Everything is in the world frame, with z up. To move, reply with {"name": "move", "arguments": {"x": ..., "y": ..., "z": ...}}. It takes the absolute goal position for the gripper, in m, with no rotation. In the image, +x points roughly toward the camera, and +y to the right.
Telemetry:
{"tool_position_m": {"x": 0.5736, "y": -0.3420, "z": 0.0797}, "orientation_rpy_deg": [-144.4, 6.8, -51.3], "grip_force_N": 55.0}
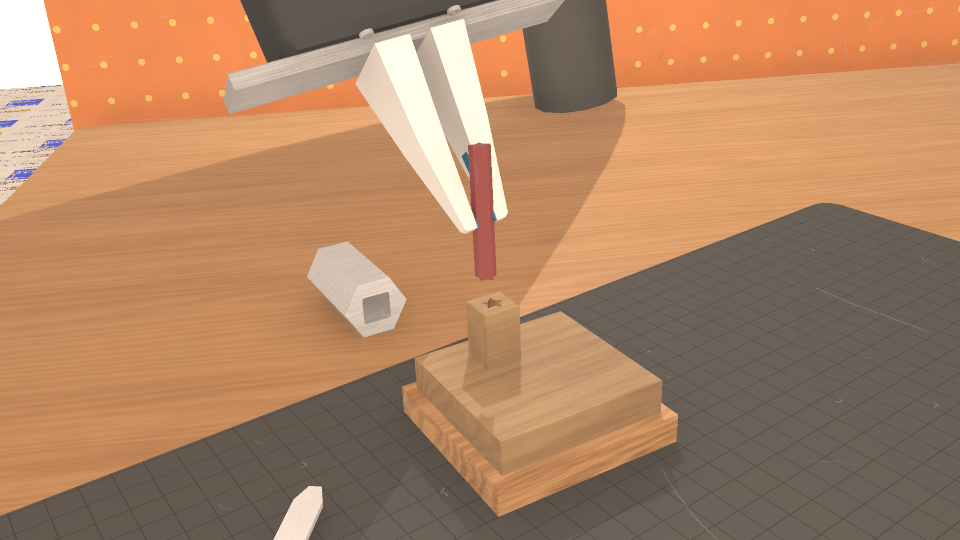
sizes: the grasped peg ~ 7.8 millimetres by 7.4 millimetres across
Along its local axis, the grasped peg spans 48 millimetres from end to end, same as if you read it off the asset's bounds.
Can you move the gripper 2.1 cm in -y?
{"name": "move", "arguments": {"x": 0.5736, "y": -0.3630, "z": 0.0797}}

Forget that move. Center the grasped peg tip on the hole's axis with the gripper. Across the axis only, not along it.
{"name": "move", "arguments": {"x": 0.5704, "y": -0.3404, "z": 0.0797}}
